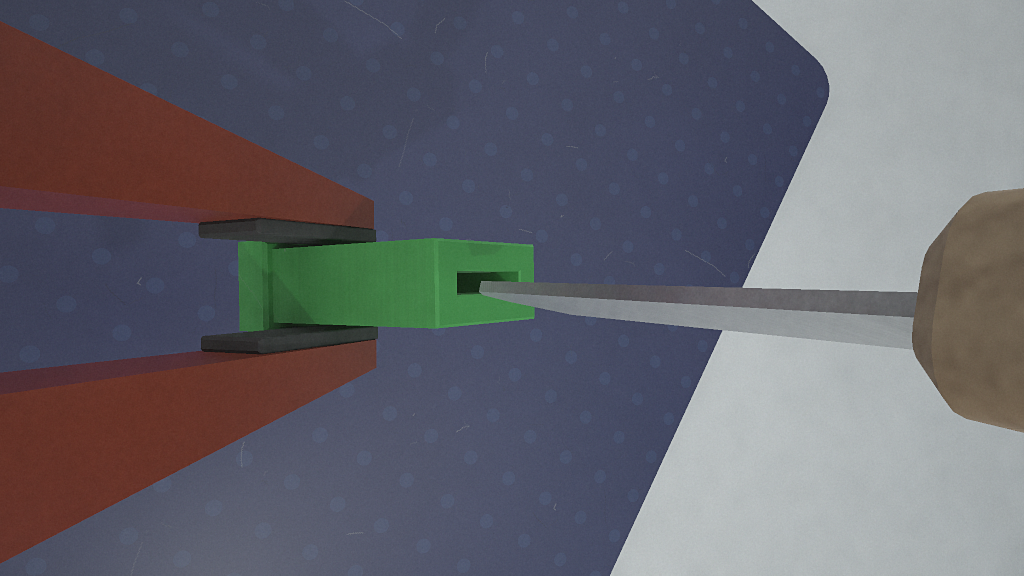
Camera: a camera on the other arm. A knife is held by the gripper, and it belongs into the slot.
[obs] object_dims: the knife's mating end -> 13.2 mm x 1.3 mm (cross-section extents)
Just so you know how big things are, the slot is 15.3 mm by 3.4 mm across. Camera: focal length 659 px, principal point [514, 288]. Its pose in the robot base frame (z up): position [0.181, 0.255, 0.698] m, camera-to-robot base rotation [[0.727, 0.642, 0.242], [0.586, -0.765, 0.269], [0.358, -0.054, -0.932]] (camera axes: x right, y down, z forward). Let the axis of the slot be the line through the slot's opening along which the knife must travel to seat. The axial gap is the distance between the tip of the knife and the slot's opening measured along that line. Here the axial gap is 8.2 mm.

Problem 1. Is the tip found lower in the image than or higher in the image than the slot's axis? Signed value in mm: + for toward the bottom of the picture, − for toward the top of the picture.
2.0
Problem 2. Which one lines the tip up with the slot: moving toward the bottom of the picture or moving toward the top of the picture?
Up
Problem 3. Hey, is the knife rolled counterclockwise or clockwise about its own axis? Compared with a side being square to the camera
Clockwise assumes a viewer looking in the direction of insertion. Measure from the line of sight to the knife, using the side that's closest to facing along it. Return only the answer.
Clockwise
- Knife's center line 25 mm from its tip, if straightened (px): [681, 296]
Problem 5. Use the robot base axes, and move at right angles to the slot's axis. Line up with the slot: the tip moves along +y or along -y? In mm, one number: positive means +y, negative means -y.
6.7
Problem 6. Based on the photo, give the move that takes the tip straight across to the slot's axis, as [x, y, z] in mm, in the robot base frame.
[4.4, 6.7, -5.1]
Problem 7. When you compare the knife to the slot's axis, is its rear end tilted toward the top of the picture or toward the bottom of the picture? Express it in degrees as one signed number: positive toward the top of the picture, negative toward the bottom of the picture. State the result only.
-1
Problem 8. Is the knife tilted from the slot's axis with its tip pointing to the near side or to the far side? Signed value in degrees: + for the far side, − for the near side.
27
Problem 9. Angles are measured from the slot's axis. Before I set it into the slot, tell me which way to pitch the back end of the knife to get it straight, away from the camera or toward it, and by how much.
Away from the camera by 27°
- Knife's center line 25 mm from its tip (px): [613, 304]
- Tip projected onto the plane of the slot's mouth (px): [450, 296]
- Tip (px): [498, 296]
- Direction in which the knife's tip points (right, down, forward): [-0.47, -0.02, 0.88]
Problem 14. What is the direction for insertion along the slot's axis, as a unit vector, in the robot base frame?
[-0.45, -0.33, -0.83]
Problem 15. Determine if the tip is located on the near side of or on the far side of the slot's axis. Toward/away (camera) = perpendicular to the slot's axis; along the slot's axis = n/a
Near side
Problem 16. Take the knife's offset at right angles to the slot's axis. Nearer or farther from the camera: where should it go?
farther
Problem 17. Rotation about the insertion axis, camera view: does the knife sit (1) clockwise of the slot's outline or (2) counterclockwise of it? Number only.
1
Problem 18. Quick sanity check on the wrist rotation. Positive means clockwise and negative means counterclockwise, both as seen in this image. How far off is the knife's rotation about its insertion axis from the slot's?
14°
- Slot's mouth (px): [491, 282]
